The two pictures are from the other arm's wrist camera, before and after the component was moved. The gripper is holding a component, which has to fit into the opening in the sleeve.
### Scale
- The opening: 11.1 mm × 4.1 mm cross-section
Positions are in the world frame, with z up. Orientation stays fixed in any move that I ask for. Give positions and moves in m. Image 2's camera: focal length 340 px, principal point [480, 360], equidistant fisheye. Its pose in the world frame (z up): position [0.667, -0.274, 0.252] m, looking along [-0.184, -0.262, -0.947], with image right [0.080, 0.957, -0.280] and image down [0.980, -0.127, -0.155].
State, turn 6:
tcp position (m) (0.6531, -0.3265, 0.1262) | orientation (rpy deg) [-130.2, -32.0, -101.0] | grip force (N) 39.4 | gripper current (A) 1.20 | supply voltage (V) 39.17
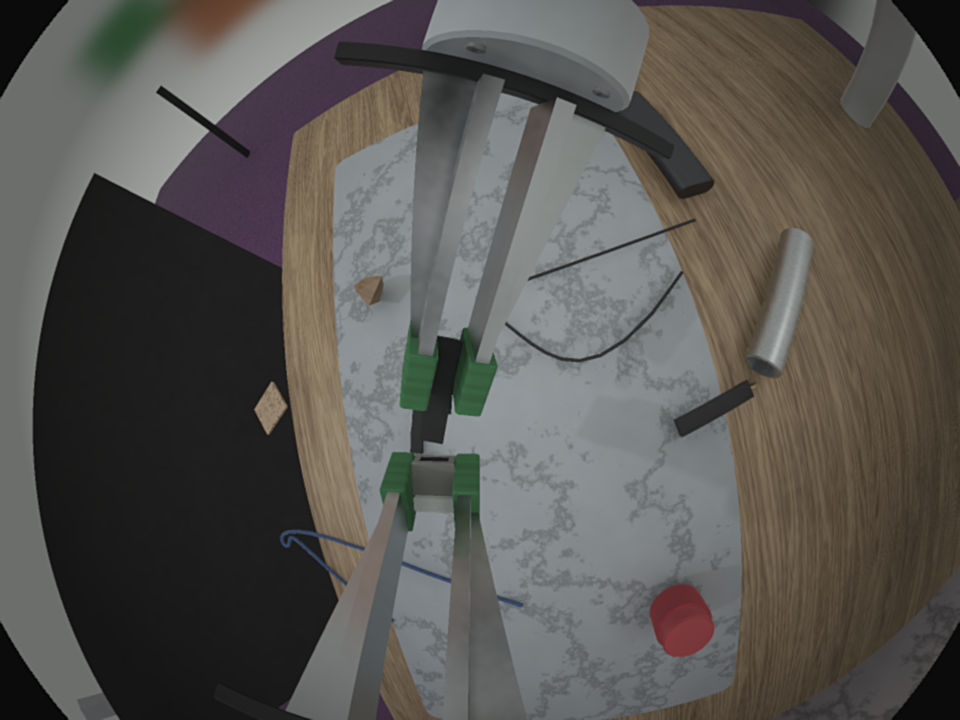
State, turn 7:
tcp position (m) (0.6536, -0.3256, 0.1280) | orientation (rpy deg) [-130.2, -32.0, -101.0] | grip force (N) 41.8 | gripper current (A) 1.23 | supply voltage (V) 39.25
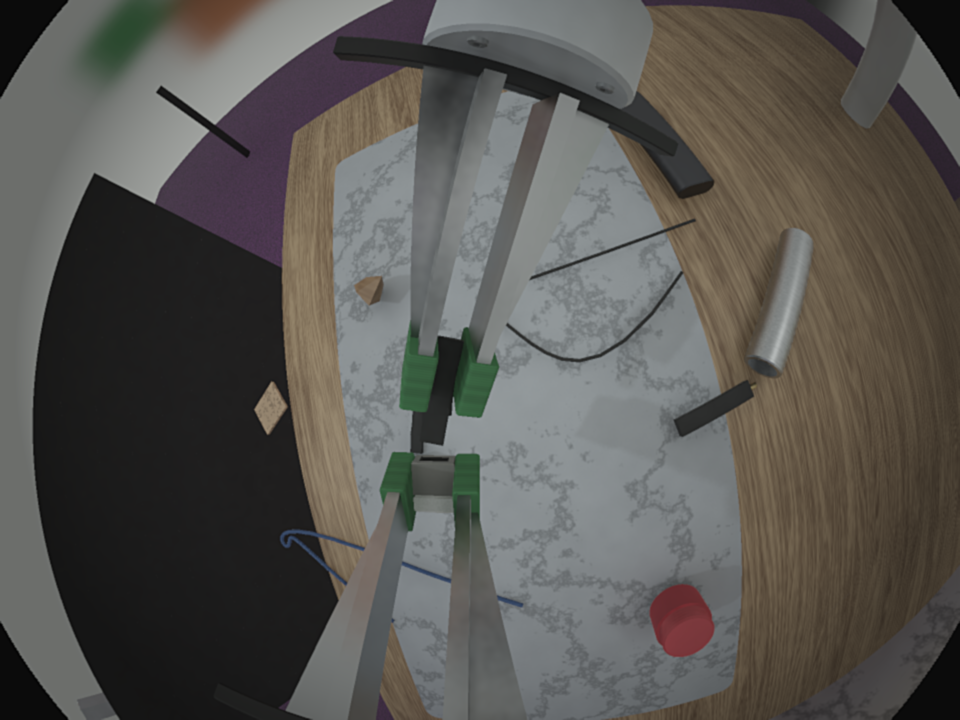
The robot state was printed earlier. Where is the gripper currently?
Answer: (0.6536, -0.3256, 0.1280)
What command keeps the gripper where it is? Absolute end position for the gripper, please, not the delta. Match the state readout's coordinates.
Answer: (0.6536, -0.3256, 0.1280)
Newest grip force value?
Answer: 41.8 N
